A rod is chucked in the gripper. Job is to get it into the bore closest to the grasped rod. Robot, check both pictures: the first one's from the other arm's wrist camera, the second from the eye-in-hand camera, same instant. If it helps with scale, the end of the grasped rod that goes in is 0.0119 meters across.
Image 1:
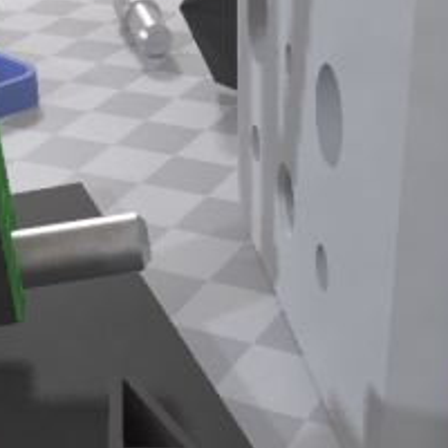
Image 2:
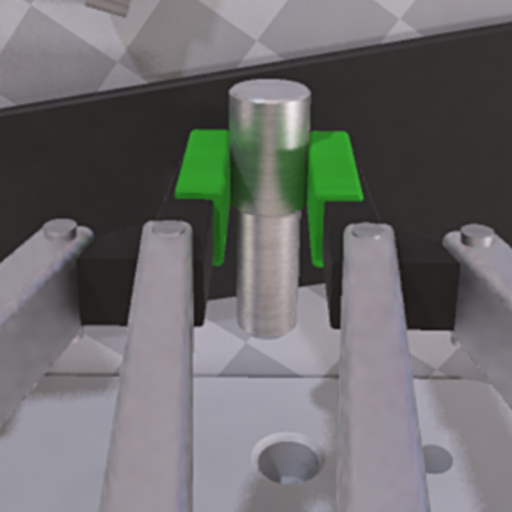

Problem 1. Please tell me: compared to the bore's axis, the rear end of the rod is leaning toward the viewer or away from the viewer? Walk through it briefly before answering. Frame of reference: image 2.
Tip at [266, 329]
30 mm back along its center line: [268, 188]
If it were straight, that would be at [267, 193]
The difference has a component of 5.2 px away from the viewer
At about 2.38 px/mm, that's 5.2 / 2.38 = 2.2 mm
Its rear end leans asin(2.2 / 30) = 4° that way, so its tip points toward the viewer
Answer: Away

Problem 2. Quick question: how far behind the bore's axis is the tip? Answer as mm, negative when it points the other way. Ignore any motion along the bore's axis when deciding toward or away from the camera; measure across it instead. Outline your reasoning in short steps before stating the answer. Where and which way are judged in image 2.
Image 2: tip at [266, 329], bore at [288, 457]
Image 1: tip at [148, 239], bore at [285, 199]
Let g be the gap along the axis, d the offset away from image 2's camera, and s the offset to the right in image 2
s ≈ -4.6 mm
In image 2 it looks 24.0 mm out along the axis: 0.74 g + 0.67 d + 0.01 s = 24.0
In image 1 it looks 5.4 mm across the axis (down is positive): 0.89 d - 0.45 s = 5.4
Solving: g = 29.1 mm, d = 3.7 mm
Answer: 3.7
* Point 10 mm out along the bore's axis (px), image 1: [237, 204]
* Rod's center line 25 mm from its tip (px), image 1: [25, 259]
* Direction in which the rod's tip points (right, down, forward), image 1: [0.99, -0.16, 0.01]
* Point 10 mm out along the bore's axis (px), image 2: [288, 418]
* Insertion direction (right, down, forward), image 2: [0.00, 0.91, 0.41]
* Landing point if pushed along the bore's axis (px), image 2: [266, 444]
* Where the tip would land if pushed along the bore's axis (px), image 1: [290, 226]

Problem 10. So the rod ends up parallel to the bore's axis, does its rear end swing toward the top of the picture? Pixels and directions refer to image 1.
Yes

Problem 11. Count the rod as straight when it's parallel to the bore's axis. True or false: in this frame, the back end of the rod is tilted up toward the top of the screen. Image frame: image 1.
False

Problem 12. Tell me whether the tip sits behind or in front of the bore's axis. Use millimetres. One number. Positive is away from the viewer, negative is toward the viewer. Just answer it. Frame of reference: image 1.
-2.3

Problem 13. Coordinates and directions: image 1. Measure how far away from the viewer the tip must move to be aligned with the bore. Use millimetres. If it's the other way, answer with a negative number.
2.3

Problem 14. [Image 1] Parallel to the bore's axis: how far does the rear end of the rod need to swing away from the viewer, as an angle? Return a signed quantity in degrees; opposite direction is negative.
-2

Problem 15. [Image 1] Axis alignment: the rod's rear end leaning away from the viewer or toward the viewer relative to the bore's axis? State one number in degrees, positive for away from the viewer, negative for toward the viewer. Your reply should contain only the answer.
2
